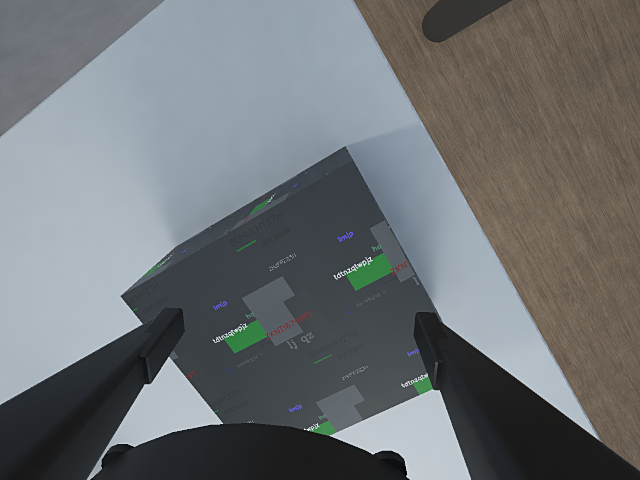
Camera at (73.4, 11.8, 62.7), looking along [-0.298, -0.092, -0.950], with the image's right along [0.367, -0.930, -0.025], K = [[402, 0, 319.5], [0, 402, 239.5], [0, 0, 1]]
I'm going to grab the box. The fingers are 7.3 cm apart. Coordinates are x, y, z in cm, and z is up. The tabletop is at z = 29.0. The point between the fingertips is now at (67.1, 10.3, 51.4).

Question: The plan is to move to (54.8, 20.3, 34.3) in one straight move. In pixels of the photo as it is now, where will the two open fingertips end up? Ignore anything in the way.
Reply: (95, 297) and (187, 299)

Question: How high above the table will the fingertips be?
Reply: 5.3 cm

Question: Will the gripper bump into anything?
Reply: Yes.
